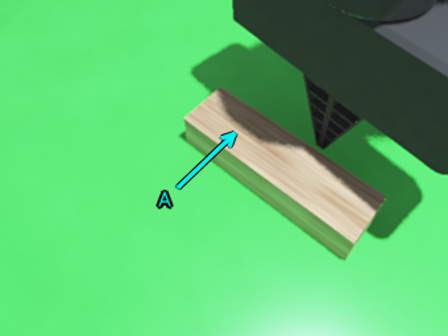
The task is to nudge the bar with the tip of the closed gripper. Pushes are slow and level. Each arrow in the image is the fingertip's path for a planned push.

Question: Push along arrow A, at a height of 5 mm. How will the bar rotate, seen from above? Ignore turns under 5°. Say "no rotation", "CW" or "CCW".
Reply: CW
